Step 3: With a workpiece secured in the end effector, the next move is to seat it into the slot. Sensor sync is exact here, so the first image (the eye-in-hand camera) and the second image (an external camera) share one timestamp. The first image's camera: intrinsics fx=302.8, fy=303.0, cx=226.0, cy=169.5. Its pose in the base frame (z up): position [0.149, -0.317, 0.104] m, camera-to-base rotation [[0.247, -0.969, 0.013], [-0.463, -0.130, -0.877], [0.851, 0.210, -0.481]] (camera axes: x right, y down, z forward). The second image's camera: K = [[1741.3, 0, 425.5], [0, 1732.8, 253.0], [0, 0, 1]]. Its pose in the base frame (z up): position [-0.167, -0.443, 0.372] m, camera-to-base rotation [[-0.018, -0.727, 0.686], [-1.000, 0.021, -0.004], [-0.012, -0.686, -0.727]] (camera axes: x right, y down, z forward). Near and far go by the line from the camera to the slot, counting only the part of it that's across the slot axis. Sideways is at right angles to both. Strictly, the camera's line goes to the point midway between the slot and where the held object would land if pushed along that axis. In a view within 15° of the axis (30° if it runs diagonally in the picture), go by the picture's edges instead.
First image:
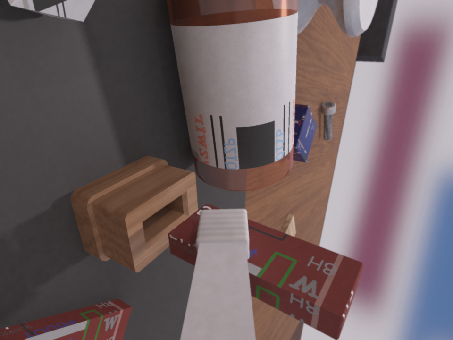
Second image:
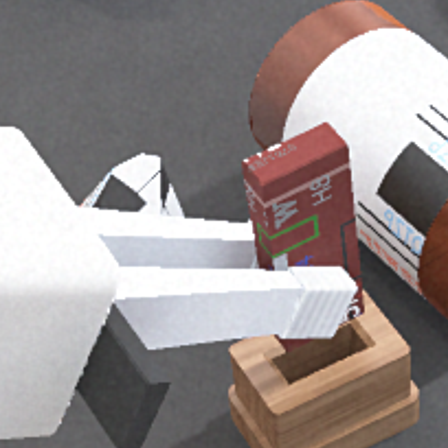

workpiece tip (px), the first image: [188, 226]
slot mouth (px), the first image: [167, 218]
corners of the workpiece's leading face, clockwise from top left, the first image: [167, 233], [204, 204], [205, 221], [170, 251]
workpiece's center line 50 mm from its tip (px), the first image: [311, 281]
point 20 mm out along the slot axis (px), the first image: [207, 233]
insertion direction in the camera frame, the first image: [-0.85, -0.21, 0.48]
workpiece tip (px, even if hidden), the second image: [317, 322]
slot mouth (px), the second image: [319, 349]
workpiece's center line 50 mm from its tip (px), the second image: [299, 188]
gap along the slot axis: 10.8 mm
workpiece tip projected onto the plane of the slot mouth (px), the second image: [319, 349]
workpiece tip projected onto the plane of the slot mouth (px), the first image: [167, 218]
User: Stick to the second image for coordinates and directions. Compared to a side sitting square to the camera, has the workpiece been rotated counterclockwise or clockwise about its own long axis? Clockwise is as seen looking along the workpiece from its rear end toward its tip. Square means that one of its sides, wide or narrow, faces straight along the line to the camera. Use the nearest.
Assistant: counterclockwise
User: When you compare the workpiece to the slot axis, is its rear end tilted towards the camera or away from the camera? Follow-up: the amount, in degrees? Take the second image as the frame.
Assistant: towards, 2°
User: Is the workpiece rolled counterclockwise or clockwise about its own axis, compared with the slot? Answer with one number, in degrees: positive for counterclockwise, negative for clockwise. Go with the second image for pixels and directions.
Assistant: 2
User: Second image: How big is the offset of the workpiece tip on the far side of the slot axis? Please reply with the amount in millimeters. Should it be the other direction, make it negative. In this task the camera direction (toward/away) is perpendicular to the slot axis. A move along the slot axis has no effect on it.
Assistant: 0.0
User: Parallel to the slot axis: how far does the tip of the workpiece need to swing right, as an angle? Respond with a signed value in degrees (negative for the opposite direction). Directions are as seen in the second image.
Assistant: -2
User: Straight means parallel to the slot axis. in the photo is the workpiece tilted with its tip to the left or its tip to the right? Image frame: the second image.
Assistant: right
